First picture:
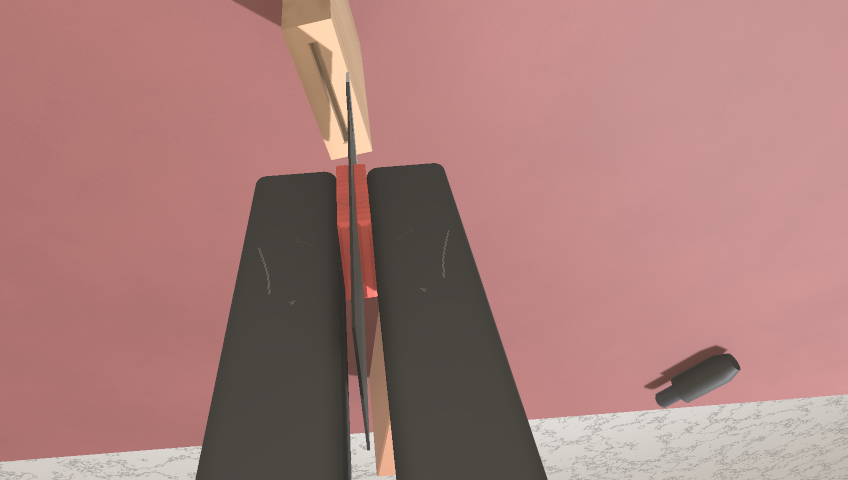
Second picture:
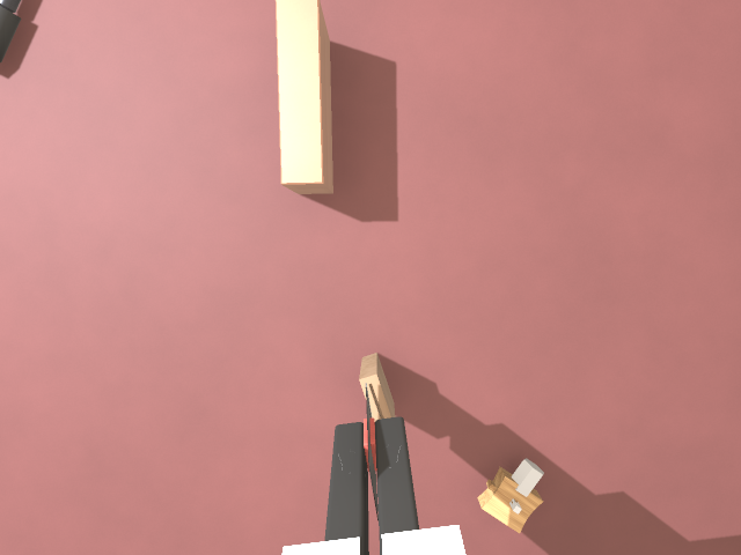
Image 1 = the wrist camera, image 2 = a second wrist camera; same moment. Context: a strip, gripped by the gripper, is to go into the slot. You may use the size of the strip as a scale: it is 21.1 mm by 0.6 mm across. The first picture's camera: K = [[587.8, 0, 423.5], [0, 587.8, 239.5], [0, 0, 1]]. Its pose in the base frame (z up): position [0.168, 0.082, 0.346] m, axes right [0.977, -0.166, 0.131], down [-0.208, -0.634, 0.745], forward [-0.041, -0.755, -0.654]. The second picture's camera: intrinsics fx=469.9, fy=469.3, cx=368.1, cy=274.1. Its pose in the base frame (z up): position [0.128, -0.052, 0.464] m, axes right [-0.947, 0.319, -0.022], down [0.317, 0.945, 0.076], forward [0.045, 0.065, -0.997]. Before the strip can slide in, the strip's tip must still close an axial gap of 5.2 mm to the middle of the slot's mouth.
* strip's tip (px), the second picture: [369, 404]
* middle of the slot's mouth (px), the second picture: [377, 406]

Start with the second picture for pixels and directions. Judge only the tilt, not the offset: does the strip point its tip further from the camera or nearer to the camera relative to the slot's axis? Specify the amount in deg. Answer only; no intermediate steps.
nearer, 9 degrees

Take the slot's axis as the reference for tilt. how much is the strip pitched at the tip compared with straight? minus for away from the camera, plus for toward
+9°
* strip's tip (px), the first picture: [352, 127]

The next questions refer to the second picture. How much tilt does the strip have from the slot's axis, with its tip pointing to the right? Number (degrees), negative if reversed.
-3

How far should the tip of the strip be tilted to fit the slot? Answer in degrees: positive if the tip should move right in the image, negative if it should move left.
+3°
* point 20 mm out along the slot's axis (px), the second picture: [377, 423]
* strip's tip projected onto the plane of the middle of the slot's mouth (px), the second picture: [369, 400]
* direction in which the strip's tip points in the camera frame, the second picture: [-0.02, -0.23, 0.97]
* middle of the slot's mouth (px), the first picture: [331, 96]
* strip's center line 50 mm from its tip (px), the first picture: [359, 335]
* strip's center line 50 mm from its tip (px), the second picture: [372, 476]
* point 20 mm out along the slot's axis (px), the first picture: [334, 169]
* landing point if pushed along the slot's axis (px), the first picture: [351, 110]
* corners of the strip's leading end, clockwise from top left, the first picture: [345, 74], [349, 74], [358, 175], [355, 175]
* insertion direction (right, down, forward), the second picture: [0.02, -0.08, 1.00]

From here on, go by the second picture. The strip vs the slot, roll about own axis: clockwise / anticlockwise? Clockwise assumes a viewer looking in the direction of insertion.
clockwise

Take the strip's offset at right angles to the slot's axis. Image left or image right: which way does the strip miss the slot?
Image left

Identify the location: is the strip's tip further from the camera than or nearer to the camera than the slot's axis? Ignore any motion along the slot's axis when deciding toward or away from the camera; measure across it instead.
nearer

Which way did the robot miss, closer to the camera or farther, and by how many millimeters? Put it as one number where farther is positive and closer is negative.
-2.7 mm

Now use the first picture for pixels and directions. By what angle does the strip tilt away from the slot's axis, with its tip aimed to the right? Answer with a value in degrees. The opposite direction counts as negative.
2

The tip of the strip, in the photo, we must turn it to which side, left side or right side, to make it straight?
left

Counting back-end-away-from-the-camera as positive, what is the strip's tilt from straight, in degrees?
-9 degrees
